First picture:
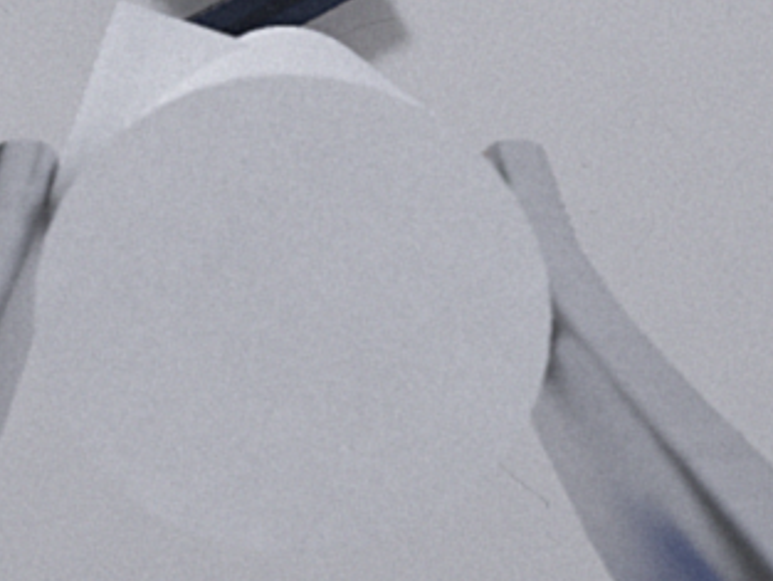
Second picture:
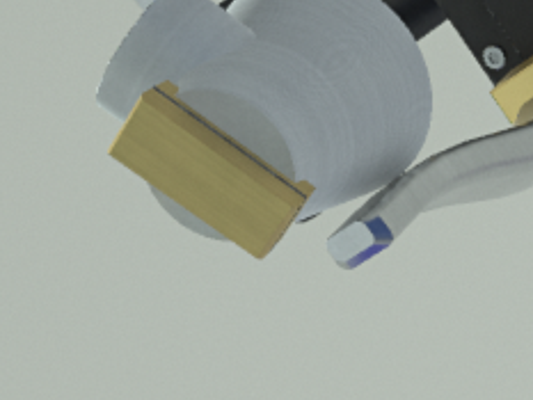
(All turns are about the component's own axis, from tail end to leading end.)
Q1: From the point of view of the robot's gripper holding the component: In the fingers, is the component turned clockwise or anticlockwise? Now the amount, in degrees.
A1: Clockwise, 19°
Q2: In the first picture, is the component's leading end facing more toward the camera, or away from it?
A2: Away
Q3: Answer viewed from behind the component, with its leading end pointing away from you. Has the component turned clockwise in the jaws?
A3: Yes
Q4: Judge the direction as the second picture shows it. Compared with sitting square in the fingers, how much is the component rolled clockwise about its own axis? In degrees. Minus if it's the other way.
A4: -19
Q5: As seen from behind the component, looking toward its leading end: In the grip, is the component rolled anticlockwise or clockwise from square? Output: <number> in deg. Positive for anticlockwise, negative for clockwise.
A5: -19
